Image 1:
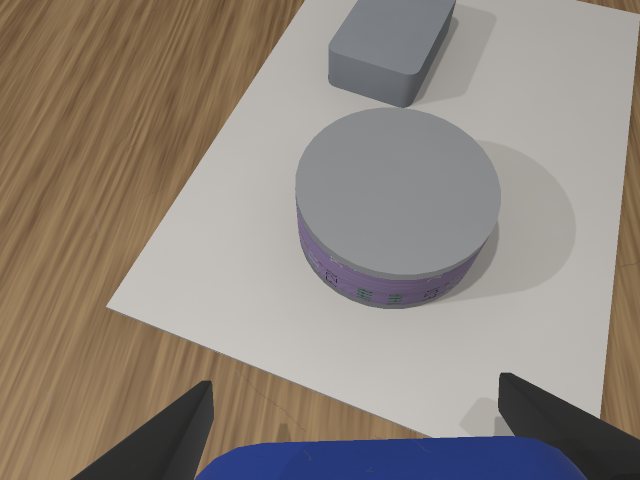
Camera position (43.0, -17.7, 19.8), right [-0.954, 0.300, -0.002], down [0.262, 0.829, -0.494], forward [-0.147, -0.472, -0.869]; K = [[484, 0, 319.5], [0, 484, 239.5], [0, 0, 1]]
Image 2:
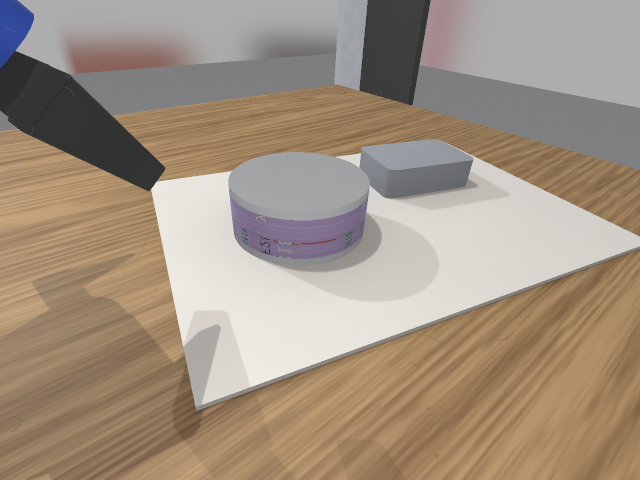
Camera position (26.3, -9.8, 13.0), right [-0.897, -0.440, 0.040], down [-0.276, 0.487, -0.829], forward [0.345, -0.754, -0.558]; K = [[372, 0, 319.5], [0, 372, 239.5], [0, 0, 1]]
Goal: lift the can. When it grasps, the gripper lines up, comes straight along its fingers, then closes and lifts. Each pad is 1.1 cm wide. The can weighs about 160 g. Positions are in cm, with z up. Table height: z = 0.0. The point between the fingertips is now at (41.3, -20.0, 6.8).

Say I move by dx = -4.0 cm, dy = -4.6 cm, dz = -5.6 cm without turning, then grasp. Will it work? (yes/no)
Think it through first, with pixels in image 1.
Open fingertips: (312, 287) and (490, 283)
Their height above the table: 1.2 cm
Way in: clear.
The fingers overlap it by 1.6 cm from their tips.
They meet a corner or a slope.
That's too steep for friction to hold.
Answer: no
